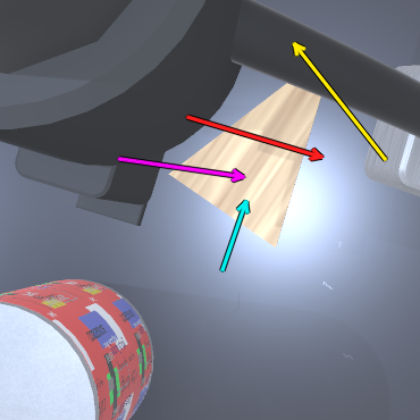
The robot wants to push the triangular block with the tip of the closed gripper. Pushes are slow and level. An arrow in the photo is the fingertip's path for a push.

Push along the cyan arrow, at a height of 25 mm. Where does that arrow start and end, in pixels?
From (222, 269) to (245, 202)

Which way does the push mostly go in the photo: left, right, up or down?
up

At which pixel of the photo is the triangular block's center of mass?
(261, 159)

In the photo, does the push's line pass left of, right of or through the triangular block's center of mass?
Through it

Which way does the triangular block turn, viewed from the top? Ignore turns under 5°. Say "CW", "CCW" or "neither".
neither
